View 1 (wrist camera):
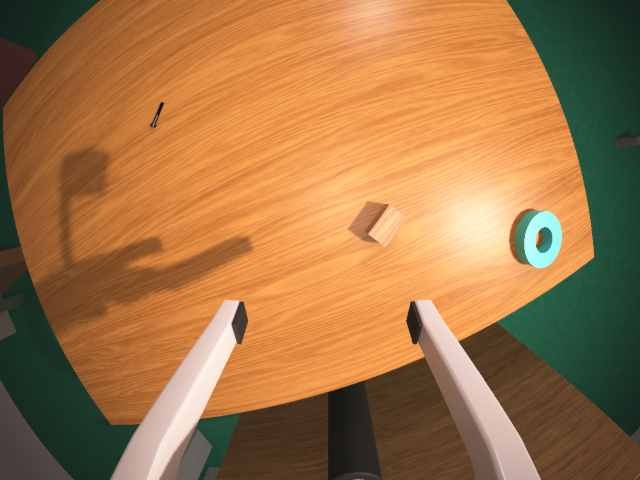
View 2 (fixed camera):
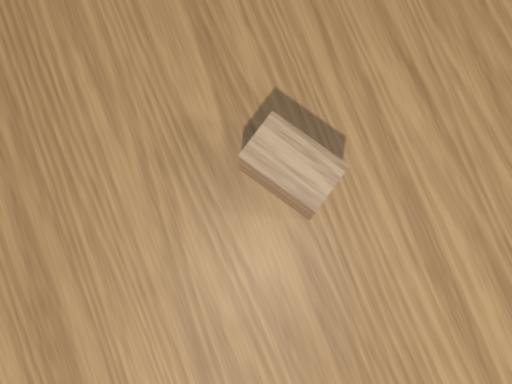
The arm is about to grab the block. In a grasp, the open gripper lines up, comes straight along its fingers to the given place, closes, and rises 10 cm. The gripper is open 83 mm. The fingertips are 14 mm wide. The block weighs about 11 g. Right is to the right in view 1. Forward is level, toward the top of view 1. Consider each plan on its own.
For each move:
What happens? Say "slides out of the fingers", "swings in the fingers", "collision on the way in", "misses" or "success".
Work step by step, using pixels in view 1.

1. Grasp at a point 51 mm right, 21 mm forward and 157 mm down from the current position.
Open fingertips: (336, 232) and (414, 232)
Their height above the table: 0 mm
Way in: a finger hits the table at (417, 238).
Answer: collision on the way in

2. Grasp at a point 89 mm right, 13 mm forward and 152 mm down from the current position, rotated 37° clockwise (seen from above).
Open fingertips: (381, 217) and (439, 264)
Their height above the table: 5 mm
Way in: a finger hits the block at (372, 227).
Answer: collision on the way in

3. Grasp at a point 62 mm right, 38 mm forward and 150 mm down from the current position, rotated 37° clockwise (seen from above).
Open fingertips: (356, 192) and (418, 241)
Their height above the table: 7 mm
Way in: clear.
The fingers overlap it by 21 mm from their tips.
Width at the pads: 21 mm
Once gripped, the pads press on it head-on.
Weight: about 11 g
Center of mass: (385, 224)
The pads can hold that.
Answer: success
